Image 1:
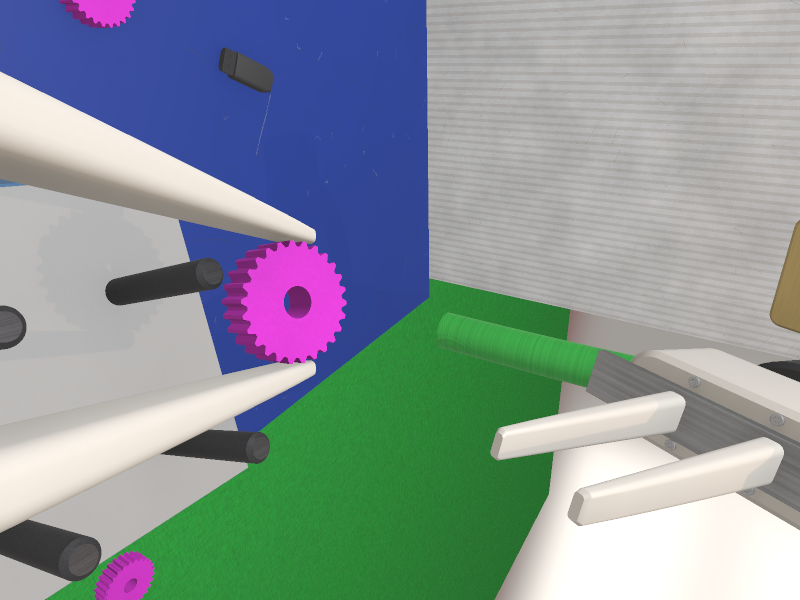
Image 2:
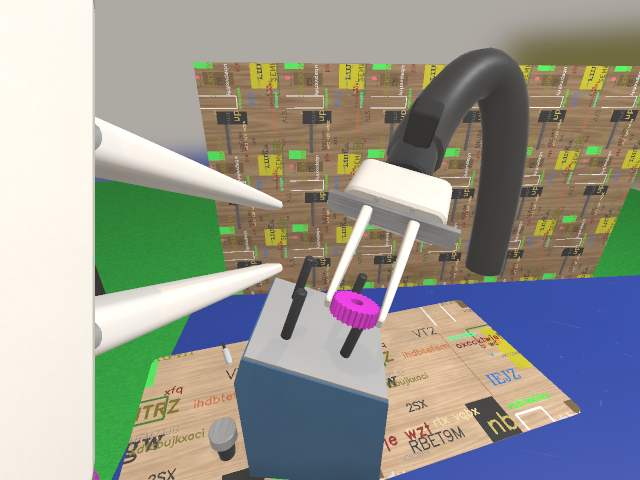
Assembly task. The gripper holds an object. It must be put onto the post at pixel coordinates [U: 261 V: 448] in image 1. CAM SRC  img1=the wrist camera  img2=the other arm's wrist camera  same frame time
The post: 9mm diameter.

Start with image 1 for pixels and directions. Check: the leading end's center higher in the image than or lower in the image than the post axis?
Higher
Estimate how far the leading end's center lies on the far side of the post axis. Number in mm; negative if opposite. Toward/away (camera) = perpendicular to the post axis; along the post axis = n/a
+2.7
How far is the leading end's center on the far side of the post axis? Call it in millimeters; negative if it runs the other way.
+2.7
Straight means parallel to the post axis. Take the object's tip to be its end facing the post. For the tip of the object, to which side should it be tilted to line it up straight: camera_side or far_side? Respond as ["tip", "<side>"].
["tip", "camera_side"]
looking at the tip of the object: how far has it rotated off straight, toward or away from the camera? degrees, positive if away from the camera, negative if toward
+11°
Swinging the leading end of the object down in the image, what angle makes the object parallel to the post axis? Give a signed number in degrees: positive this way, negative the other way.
+6
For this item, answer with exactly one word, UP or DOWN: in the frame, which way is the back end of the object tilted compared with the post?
DOWN
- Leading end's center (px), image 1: (276, 302)
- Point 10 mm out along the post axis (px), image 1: (285, 449)
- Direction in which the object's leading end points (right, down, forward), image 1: [-0.69, 0.00, 0.73]
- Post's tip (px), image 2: (302, 290)
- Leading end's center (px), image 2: (352, 315)
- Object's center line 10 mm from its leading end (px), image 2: (356, 303)
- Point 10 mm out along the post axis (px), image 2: (306, 280)
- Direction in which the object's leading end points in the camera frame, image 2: [-0.29, 0.93, 0.22]
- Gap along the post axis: 4.1 mm
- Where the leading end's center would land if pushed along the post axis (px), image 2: (350, 319)
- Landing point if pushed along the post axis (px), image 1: (267, 303)
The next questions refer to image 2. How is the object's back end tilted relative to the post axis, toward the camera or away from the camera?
Away
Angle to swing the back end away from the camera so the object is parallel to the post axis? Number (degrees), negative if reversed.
-12
